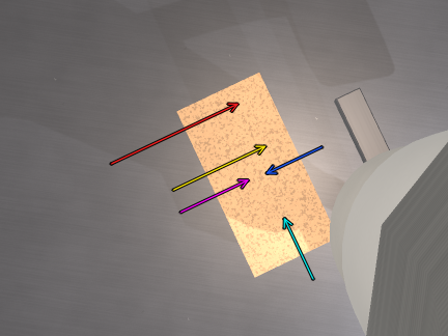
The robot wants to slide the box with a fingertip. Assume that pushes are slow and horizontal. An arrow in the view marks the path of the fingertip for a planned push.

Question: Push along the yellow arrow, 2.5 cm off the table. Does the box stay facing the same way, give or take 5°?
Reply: No.
